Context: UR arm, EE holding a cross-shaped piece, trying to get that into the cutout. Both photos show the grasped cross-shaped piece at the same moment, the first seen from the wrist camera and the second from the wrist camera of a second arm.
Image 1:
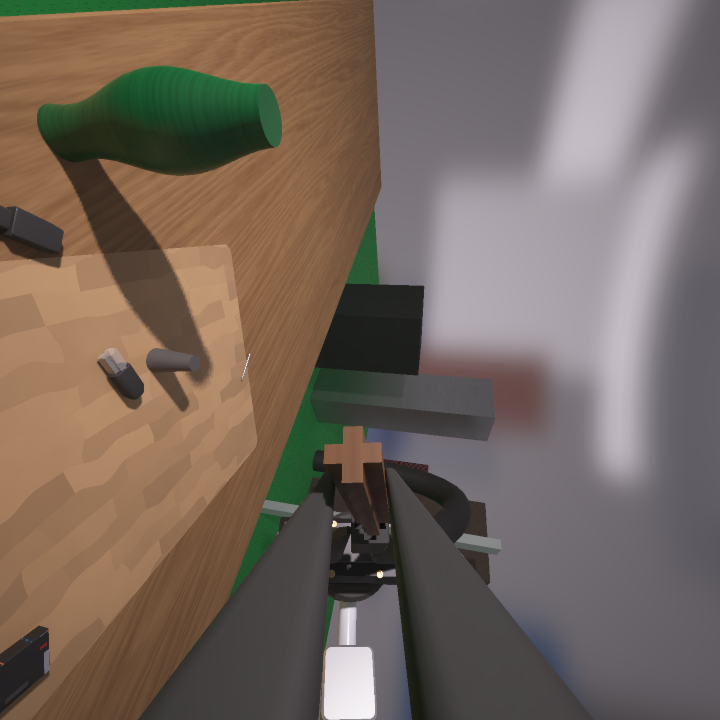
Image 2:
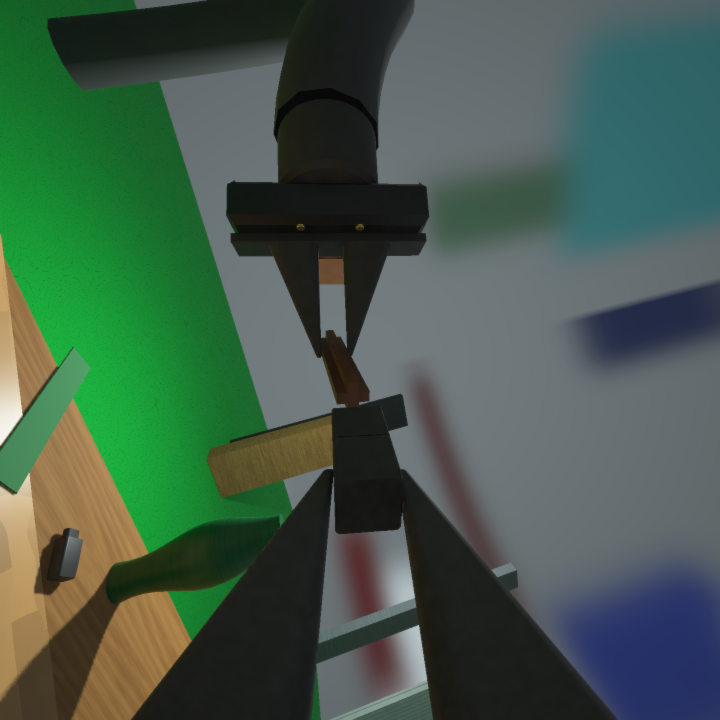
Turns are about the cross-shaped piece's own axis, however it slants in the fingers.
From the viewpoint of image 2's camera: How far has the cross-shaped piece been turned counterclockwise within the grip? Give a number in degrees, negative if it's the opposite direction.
0
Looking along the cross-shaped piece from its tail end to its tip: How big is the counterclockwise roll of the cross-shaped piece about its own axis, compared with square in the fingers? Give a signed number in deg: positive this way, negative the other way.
0
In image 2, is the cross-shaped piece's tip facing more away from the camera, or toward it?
toward
